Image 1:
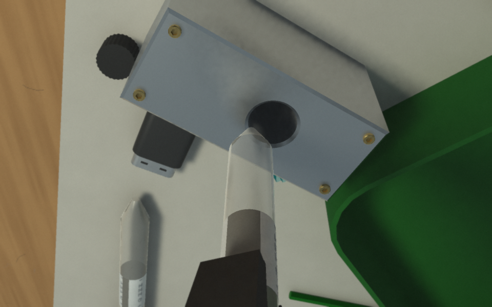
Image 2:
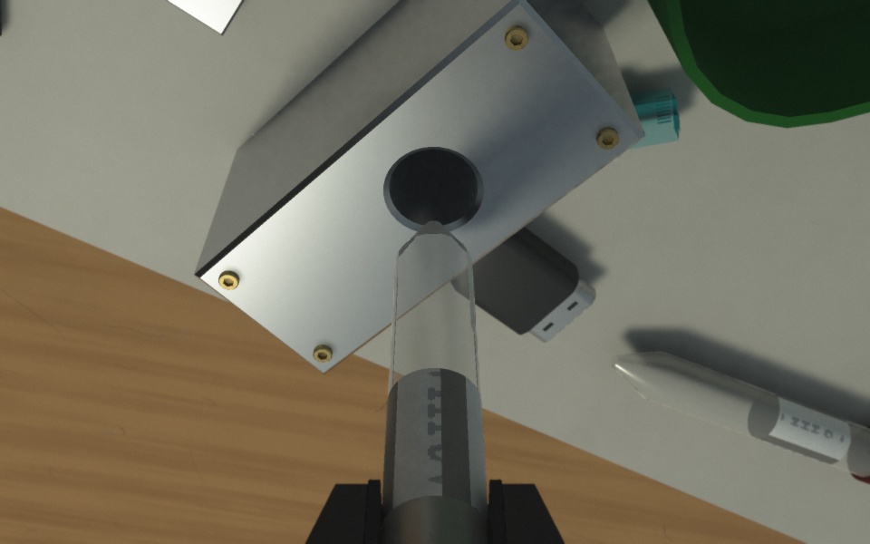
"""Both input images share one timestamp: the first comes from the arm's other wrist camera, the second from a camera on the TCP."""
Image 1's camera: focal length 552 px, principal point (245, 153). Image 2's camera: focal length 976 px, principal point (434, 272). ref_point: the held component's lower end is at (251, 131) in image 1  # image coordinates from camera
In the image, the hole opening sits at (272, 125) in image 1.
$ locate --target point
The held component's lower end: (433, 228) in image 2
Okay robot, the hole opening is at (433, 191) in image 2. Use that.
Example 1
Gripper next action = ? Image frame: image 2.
Move the held component 8.1 mm toward the viewer. Then push it straight in.
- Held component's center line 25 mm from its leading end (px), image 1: (250, 172)
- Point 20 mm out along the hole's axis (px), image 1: (273, 156)
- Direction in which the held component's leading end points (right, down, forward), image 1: [0.02, -0.56, 0.83]
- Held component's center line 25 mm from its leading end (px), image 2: (433, 301)
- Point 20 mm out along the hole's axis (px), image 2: (433, 246)
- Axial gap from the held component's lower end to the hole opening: 1.0 mm
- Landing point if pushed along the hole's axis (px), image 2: (433, 225)
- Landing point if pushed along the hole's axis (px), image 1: (251, 130)

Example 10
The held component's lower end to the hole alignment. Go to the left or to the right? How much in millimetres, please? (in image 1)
7.8 mm right
